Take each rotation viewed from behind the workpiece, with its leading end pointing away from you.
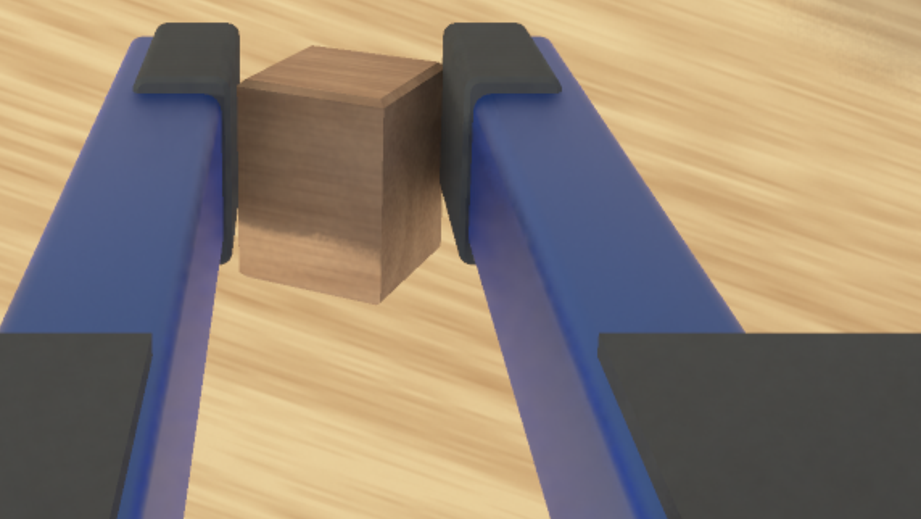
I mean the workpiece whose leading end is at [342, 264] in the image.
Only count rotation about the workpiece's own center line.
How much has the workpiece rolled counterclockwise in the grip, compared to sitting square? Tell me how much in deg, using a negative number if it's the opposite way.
-27
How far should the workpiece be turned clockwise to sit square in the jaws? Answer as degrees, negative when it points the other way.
-27
